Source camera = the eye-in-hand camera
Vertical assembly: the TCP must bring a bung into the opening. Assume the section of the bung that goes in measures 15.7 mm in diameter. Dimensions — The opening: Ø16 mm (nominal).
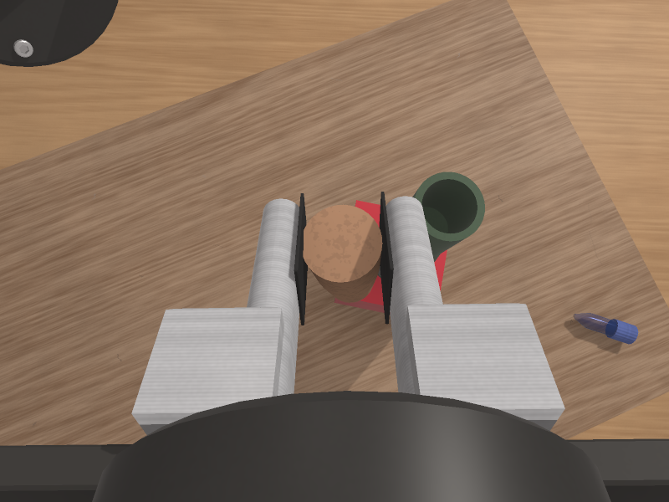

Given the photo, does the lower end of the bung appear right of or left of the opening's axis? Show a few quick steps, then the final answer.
Tip at (350, 279), opening at (449, 206)
Gap along the axis ≈ 3.7 mm
Pushed straight in, it lands at (349, 281)
Its miss has a component of 101.7 px left
Scale that way ≈ 3.55 px/mm
Offset = 101.7 / 3.55 = 28.6 mm
Answer: Left
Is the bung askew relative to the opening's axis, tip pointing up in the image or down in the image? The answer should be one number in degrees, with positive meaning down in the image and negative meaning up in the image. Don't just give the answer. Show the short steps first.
Tip at (350, 279)
30 mm back along its center line: (341, 245)
If it were straight, that would be at (358, 265)
The difference has a component of 21.1 px up in the image
At about 4.81 px/mm, that's 21.1 / 4.81 = 4.4 mm
Its tail end leans asin(4.4 / 30) = 8° that way, so its tip points down in the image
Answer: 8
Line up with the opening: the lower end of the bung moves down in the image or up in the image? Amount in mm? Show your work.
Tip at (350, 279), opening at (449, 206)
Gap along the axis ≈ 3.7 mm
Pushed straight in, it lands at (349, 281)
Its miss has a component of 75.4 px down in the image
Scale that way ≈ 3.51 px/mm
Offset = 75.4 / 3.51 = 21.5 mm
Answer: 21.5 mm up
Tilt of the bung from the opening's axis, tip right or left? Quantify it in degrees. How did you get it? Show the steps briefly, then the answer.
Tip at (350, 279)
30 mm back along its center line: (341, 245)
If it were straight, that would be at (358, 265)
The difference has a component of 16.2 px left
At about 4.85 px/mm, that's 16.2 / 4.85 = 3.3 mm
Its tail end leans asin(3.3 / 30) = 6° that way, so its tip points right
Answer: 6° right
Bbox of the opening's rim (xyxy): [421, 179, 477, 233]
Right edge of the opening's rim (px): (477, 206)
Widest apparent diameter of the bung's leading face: 46 px
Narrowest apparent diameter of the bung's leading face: 45 px
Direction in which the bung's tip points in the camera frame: [0.09, 0.30, 0.95]
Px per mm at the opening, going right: 3.5
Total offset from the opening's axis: 35.8 mm
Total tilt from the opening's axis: 11°
